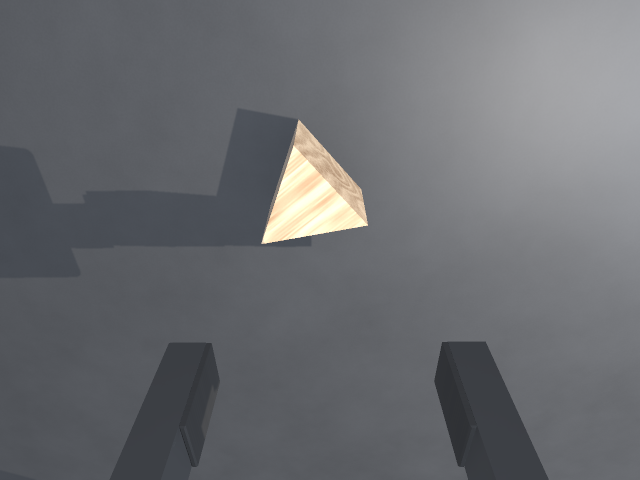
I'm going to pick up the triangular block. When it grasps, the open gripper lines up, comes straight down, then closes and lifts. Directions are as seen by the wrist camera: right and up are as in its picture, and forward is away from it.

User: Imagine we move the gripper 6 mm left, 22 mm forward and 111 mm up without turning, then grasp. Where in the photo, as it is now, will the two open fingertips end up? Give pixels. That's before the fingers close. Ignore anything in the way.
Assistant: (216, 85) and (408, 83)

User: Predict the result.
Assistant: The fingers miss it, and close on air.

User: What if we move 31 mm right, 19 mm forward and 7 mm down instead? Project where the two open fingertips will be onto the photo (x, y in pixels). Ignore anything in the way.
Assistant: (301, 364) and (498, 363)

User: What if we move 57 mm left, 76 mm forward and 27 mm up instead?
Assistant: (148, 273) and (294, 272)

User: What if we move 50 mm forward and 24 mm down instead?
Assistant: (242, 381) and (408, 380)

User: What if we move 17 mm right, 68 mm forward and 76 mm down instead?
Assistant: (279, 465) and (432, 464)

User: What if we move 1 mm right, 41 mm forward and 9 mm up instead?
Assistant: (241, 317) and (415, 317)

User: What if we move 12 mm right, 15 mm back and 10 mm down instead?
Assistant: (240, 406) and (485, 405)

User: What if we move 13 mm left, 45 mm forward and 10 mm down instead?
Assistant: (213, 355) and (383, 354)
